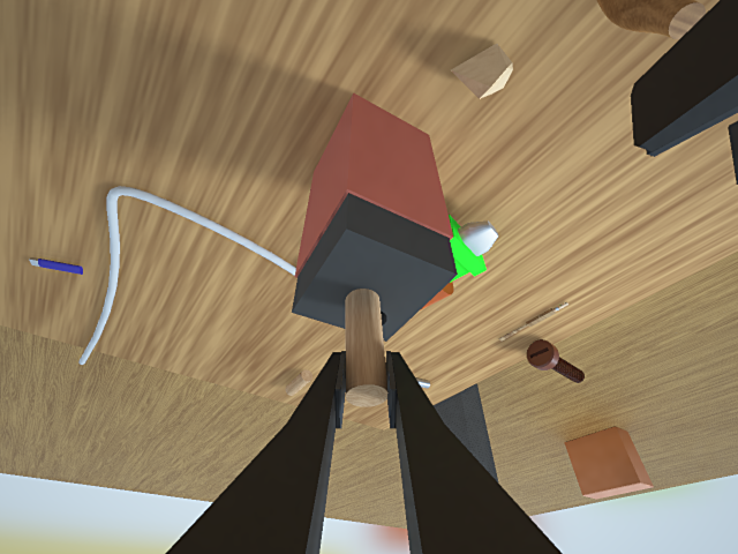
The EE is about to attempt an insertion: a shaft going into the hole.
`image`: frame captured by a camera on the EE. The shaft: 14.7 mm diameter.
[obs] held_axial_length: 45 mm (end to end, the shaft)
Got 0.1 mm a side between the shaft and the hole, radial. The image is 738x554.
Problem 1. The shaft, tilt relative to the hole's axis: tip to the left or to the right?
Left
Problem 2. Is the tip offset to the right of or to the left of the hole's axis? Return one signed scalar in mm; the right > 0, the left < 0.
-3.8
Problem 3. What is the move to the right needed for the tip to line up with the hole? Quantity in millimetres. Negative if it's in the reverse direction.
3.8
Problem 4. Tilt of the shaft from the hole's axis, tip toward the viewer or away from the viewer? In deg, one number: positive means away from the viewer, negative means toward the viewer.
5
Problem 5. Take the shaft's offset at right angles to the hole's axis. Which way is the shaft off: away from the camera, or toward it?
toward
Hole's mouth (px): (371, 318)
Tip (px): (362, 300)
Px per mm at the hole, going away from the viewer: 1.3
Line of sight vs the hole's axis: 54°
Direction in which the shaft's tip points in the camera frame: [-0.05, -0.67, 0.74]
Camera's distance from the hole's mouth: 17.3 cm
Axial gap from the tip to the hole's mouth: 0.8 mm
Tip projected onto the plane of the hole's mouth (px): (362, 299)
